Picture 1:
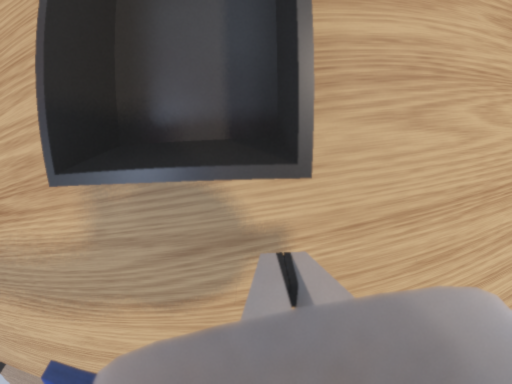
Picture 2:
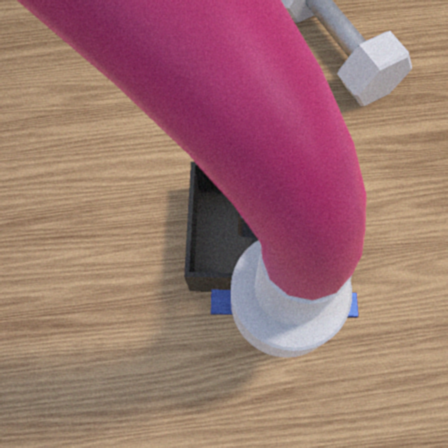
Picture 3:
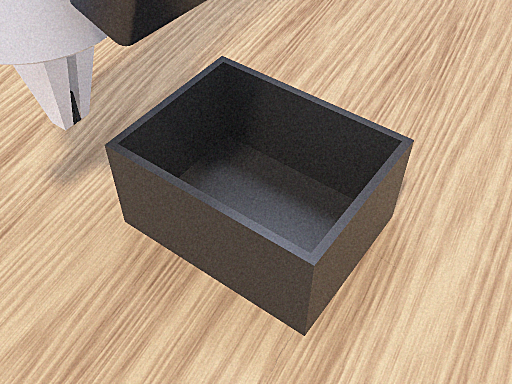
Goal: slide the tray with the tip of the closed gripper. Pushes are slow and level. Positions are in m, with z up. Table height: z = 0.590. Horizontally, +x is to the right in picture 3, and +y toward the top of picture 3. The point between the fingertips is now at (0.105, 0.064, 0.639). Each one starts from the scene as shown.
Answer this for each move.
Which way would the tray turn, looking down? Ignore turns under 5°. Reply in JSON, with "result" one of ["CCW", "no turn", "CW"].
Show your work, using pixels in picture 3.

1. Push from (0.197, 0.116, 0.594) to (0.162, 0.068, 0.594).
Center of mass: (259, 191)
Path: (261, 119) to (197, 177)
Looking along the push, its line passes 0.042 m right of the center of mass.
Pushing on the right turns it counterclockwise.
Answer: {"result": "CCW"}

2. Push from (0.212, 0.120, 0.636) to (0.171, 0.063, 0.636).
Center of mass: (259, 191)
Path: (288, 56) to (207, 125)
Looking along the push, its line passes 0.032 m right of the center of mass.
Pushing on the right turns it counterclockwise.
Answer: {"result": "CCW"}

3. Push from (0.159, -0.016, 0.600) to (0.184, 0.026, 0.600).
Center of mass: (259, 191)
Path: (175, 308) to (234, 232)
Looking along the push, its line passes 0.002 m left of the center of mass.
That leaves almost no lever to turn it.
Answer: {"result": "no turn"}

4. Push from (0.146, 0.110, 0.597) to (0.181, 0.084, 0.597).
Center of mass: (259, 191)
Path: (173, 122) to (233, 153)
Looking along the push, its line passes 0.026 m left of the center of mass.
Pushing on the left turns it clockwise.
Answer: {"result": "CW"}

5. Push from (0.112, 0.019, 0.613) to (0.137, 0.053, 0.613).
Center of mass: (259, 191)
Path: (78, 225) to (141, 173)
Looking along the push, its line passes 0.054 m left of the center of mass.
Pushing on the left turns it clockwise.
Answer: {"result": "CW"}

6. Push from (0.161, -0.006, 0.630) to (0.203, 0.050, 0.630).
Center of mass: (259, 191)
Path: (175, 248) to (274, 152)
Looking along the push, its line passes 0.001 m right of the center of mass.
That leaves almost no lever to turn it.
Answer: {"result": "no turn"}
